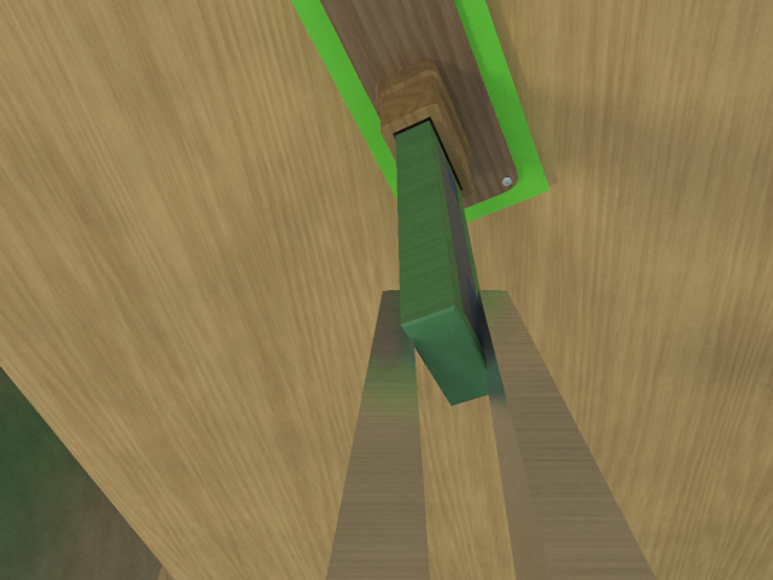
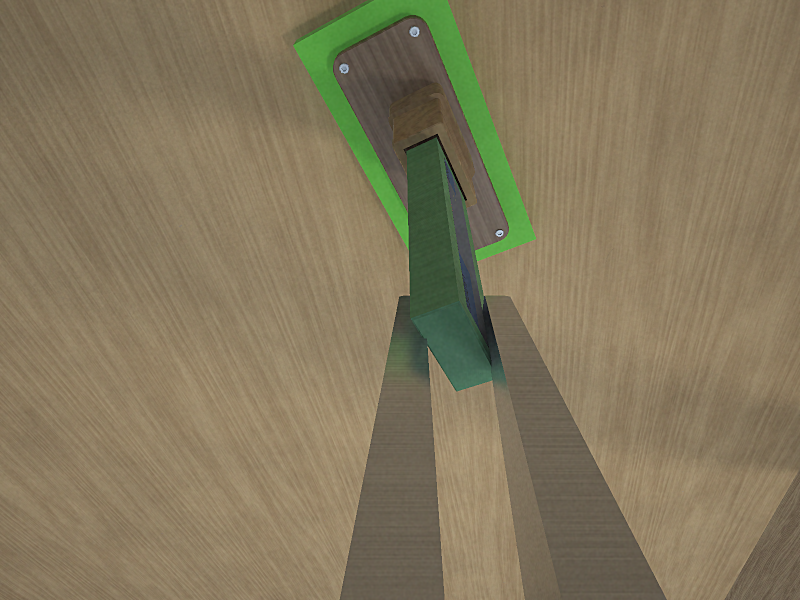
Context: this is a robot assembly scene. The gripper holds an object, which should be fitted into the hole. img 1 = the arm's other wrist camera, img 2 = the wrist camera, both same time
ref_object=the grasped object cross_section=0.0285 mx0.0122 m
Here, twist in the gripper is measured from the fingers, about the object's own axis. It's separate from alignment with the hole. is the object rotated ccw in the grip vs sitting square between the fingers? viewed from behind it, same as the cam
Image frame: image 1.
yes

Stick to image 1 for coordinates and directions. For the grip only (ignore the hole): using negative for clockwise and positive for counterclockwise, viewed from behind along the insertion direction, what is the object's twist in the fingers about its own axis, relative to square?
25.6°

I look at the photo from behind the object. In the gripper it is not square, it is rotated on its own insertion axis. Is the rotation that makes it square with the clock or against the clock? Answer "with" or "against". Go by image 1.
with
